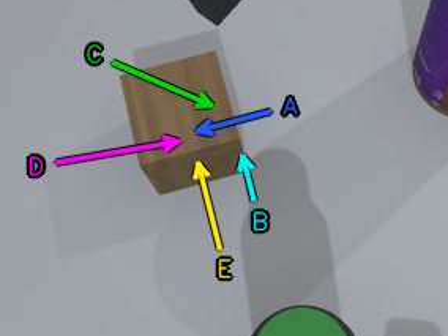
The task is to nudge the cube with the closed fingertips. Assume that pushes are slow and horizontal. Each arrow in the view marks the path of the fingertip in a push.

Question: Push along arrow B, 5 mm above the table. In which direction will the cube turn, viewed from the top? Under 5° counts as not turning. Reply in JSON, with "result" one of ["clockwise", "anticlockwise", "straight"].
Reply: {"result": "anticlockwise"}
